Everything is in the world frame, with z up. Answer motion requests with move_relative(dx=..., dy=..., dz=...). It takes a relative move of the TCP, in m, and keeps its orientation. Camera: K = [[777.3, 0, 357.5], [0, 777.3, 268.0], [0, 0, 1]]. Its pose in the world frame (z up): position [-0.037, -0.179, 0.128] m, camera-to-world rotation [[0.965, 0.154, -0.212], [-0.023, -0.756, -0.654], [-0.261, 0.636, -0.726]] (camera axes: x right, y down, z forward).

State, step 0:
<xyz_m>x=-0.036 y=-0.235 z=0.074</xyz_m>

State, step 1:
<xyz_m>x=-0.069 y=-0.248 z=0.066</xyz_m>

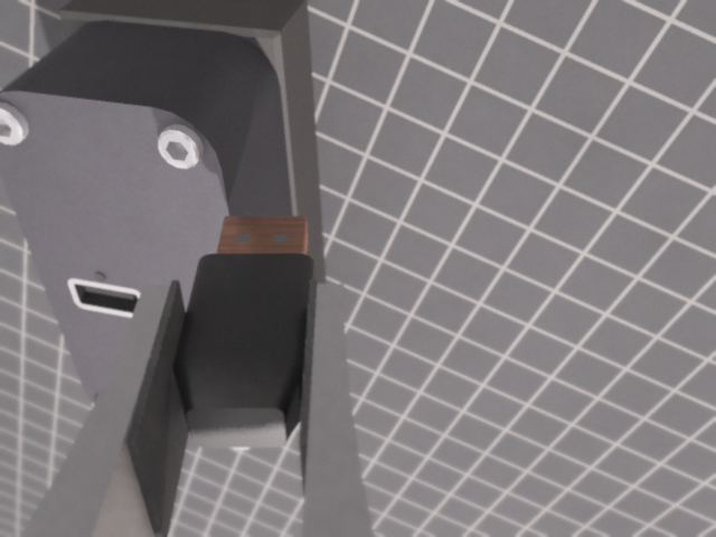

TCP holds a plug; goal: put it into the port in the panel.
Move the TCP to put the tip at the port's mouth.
move_relative(dx=-0.034, dy=-0.024, dz=-0.003)
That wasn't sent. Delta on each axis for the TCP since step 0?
x=-0.033 y=-0.013 z=-0.008
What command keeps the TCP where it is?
move_relative(dx=0.000, dy=0.000, dz=0.000)
